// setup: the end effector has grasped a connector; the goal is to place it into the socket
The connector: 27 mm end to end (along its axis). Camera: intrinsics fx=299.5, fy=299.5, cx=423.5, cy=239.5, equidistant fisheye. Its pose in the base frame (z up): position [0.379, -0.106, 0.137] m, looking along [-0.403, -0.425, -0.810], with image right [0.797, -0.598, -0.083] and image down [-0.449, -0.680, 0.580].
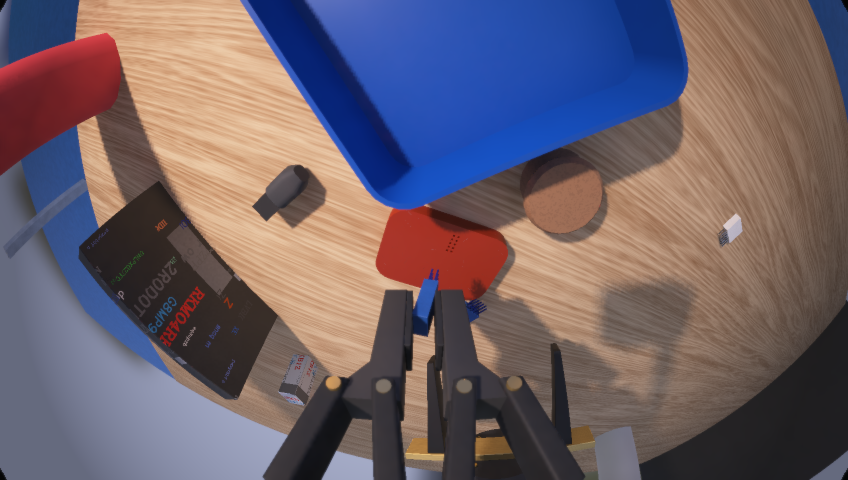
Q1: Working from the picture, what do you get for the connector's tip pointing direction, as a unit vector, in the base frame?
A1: [0.16, -0.05, -0.99]
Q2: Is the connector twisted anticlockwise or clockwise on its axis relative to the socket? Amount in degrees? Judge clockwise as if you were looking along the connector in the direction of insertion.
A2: Anticlockwise, 18°
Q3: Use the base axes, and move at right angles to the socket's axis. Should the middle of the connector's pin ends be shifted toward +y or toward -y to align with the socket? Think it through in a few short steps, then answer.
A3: Move to the right ≈ 7.9 mm, along [0.80, -0.59, 0.00]
Move away from the viewer ≈ 1.7 mm, along [-0.59, -0.80, 0.00]
y: 7.9 × -0.59 + 1.7 × -0.8 = -6.0 mm
Final answer: -y
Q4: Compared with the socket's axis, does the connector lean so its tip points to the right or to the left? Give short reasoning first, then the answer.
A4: Tip at [435, 277]
20 mm back along its center line: [424, 312]
If it were straight, that would be at [432, 311]
The difference has a component of 7.9 px to the left
At about 2.48 px/mm, that's 7.9 / 2.48 = 3.2 mm
Its back end leans asin(3.2 / 20) = 9° that way, so its tip points to the right
Final answer: Right
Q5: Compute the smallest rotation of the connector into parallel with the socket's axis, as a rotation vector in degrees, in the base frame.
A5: [3, 9, 0]
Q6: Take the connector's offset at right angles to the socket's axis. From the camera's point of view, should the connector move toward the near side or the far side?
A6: Toward the far side.
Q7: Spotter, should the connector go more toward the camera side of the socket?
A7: No
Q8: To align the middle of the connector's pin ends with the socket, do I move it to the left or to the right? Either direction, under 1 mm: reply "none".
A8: Right
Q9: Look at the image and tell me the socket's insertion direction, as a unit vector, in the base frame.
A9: [0.00, 0.00, -1.00]
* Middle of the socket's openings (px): [452, 244]
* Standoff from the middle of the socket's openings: 28.6 mm
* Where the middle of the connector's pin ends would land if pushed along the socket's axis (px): [438, 240]
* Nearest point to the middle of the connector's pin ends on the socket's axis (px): [452, 281]
